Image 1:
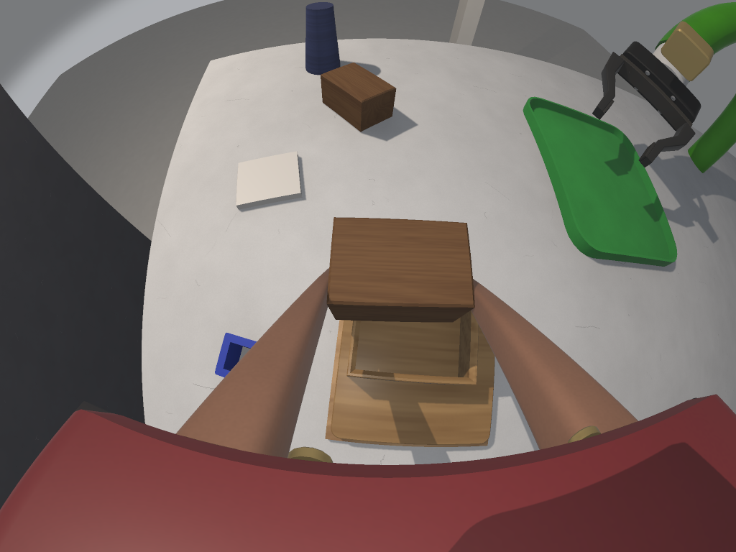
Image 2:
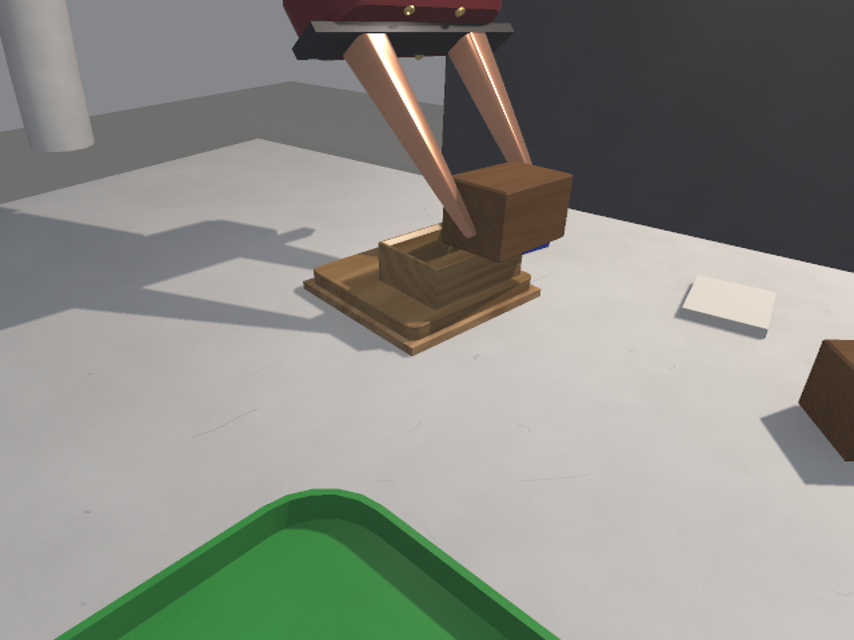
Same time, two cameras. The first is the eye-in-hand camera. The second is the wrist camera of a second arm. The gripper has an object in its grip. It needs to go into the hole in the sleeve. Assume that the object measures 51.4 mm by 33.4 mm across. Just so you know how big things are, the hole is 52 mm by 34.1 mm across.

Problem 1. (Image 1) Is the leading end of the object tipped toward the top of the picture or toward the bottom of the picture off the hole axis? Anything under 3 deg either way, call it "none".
none

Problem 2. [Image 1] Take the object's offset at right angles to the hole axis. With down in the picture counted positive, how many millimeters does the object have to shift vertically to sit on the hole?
22.7 mm

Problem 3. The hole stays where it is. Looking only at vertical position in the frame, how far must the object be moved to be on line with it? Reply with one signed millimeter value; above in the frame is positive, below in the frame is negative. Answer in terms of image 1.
-22.7 mm

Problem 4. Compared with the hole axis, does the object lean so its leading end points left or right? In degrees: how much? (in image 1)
Right, 3 deg

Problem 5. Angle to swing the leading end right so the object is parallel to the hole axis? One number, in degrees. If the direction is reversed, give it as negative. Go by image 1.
-3

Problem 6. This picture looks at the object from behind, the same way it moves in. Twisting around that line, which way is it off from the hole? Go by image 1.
Counterclockwise.

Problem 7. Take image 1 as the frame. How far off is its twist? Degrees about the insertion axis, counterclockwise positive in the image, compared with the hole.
+4
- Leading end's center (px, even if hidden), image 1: [395, 285]
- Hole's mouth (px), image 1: [417, 336]
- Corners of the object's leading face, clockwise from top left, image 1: [342, 251], [446, 254], [450, 320], [337, 318]
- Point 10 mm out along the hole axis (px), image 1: [422, 332]
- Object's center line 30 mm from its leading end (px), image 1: [402, 260]
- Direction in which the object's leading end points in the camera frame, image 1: [0.00, 0.32, 0.95]
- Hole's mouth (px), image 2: [452, 239]
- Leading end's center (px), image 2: [503, 240]
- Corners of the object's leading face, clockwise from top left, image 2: [443, 243], [508, 221], [561, 237], [498, 262]
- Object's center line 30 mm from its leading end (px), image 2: [510, 177]
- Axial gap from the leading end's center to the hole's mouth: 3.4 mm
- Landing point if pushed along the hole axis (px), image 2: [503, 247]
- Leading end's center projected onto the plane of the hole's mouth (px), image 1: [394, 287]
